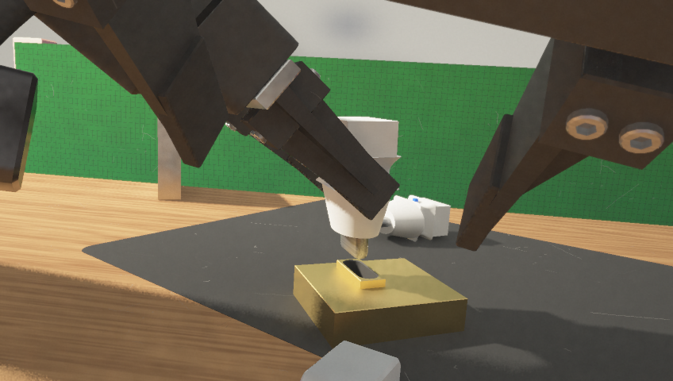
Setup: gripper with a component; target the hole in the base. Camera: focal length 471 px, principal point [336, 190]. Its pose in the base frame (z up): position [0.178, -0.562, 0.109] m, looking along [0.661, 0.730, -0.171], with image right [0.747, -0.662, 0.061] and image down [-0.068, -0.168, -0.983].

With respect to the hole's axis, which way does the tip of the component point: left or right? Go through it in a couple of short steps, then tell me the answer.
Tip at [353, 251]
50 mm back along its center line: [356, 161]
If it were straight, that would be at [359, 160]
The difference has a component of 2.8 px left
At about 1.89 px/mm, that's 2.8 / 1.89 = 1.5 mm
Its top leans asin(1.5 / 50) = 2° that way, so its tip points right
=> Right
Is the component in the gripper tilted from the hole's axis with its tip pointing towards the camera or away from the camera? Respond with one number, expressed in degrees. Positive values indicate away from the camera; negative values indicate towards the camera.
2
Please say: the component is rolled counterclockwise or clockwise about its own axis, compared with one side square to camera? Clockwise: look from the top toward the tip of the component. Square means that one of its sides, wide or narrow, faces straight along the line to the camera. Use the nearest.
Counterclockwise
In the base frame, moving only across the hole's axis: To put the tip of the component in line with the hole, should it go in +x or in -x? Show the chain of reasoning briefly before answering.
Move right ≈ 4.3 mm, along [0.70, -0.71, 0.00]
Move away from the camera ≈ 1.4 mm, along [0.71, 0.70, 0.00]
x: 4.3 × 0.7 + 1.4 × 0.71 = 4.0 mm
=> +x
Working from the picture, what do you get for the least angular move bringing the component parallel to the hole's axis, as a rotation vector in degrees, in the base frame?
[0, 3, 0]
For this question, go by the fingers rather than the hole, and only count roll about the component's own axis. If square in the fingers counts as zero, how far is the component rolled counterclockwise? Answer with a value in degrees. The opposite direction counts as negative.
0
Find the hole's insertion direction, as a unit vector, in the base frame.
[0.00, 0.00, -1.00]
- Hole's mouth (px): [360, 268]
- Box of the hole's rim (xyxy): [344, 259, 377, 278]
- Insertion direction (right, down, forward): [-0.06, 0.98, 0.17]
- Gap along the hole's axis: 10.1 mm
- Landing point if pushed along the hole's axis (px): [352, 268]
